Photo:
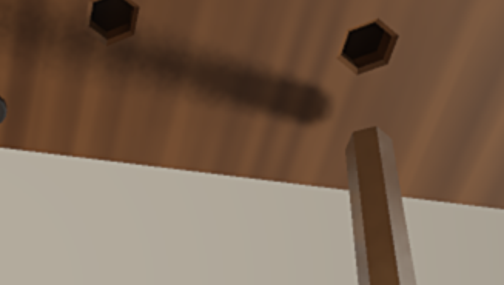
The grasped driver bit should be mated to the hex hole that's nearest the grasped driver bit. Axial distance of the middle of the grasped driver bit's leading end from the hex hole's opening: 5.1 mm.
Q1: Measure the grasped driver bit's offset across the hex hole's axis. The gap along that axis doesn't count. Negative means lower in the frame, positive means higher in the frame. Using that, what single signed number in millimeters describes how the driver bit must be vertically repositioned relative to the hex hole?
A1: +10 mm
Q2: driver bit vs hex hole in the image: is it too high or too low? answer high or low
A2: low
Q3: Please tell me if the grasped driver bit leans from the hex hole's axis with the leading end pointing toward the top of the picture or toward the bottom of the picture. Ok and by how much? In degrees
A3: 6 degrees up
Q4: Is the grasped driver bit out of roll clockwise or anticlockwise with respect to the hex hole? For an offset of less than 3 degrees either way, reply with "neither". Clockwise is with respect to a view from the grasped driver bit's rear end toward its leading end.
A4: neither
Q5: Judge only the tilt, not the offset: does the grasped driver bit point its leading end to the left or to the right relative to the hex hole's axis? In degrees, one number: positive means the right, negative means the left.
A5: 9
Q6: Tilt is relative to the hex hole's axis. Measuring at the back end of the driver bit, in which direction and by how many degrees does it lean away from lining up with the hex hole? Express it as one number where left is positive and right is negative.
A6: +9°
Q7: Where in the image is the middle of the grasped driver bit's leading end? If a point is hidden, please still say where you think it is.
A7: [367, 143]
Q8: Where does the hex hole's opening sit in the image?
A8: [367, 47]
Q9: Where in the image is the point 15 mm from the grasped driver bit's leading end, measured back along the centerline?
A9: [377, 216]
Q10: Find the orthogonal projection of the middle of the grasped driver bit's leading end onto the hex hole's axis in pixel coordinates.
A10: [378, 63]
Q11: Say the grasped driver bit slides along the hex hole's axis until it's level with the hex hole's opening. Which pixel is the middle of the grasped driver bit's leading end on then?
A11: [357, 124]
